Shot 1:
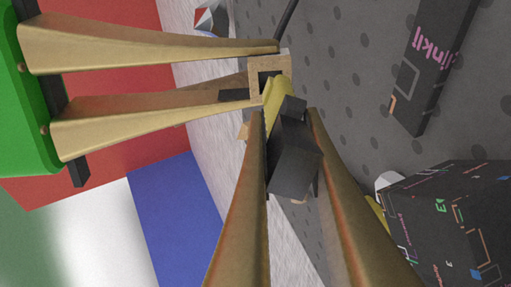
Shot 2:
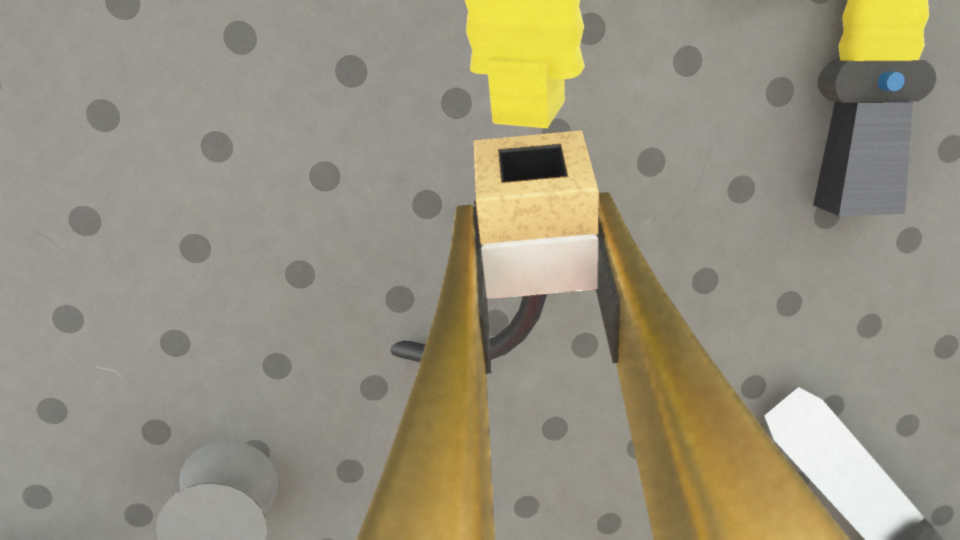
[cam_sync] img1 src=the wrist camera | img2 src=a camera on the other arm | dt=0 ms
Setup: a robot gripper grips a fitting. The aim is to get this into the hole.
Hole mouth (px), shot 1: (270, 82)
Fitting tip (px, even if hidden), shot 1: (275, 88)
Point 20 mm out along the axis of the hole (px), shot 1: (272, 97)
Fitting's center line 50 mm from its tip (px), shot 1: (285, 135)
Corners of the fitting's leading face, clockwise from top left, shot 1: (269, 76), (288, 82), (281, 101), (262, 95)
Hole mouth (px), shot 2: (532, 162)
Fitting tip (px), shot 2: (529, 113)
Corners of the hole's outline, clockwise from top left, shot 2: (500, 150), (558, 145), (565, 175), (503, 181)
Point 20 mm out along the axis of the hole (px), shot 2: (526, 60)
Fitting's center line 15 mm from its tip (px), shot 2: (524, 31)
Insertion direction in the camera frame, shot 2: [0.09, 0.77, 0.63]
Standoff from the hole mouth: 9 mm
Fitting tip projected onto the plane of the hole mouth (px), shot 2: (531, 157)
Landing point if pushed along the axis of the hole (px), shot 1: (274, 82)

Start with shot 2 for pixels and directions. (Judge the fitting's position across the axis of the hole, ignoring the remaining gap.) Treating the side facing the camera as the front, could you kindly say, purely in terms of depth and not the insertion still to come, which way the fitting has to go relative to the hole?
Toward the front

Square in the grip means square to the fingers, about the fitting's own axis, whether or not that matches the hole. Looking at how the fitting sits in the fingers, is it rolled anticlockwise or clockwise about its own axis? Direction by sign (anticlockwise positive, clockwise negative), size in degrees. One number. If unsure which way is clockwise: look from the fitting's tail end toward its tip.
-22.7

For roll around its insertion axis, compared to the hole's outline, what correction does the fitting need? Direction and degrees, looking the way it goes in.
Counterclockwise 22.7°

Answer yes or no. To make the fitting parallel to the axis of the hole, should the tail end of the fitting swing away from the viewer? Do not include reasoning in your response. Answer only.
No
